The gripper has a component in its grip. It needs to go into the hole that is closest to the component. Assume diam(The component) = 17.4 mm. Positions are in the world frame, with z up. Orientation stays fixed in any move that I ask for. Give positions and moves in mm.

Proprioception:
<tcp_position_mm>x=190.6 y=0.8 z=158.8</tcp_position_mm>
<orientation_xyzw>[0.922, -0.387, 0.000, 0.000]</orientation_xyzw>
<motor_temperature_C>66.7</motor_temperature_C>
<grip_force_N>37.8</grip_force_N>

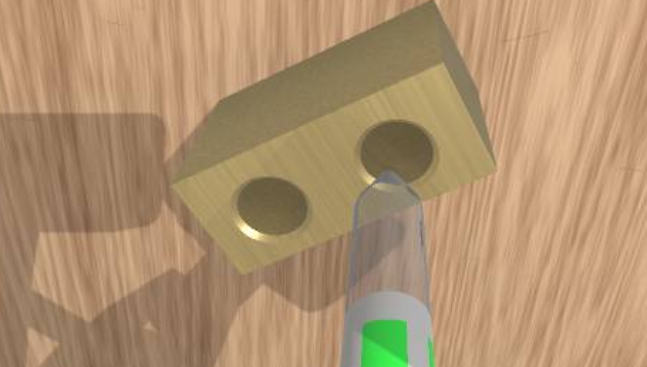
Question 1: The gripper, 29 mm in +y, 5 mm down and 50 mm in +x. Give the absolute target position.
x=240.6 y=29.8 z=153.8
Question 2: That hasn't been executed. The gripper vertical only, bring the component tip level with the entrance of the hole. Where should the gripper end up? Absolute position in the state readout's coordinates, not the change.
x=190.6 y=0.8 z=150.2
